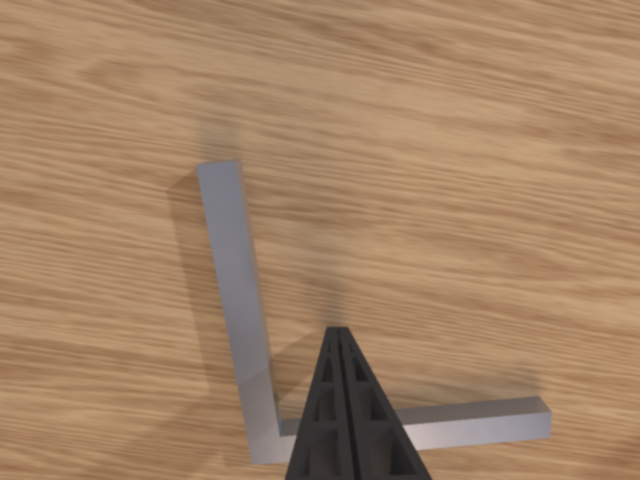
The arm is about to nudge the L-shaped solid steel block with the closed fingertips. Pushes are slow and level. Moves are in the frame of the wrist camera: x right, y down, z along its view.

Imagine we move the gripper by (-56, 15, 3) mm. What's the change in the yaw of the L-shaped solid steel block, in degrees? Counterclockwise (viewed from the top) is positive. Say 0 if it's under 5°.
7

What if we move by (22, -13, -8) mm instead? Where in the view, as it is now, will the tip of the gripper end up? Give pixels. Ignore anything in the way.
(390, 314)
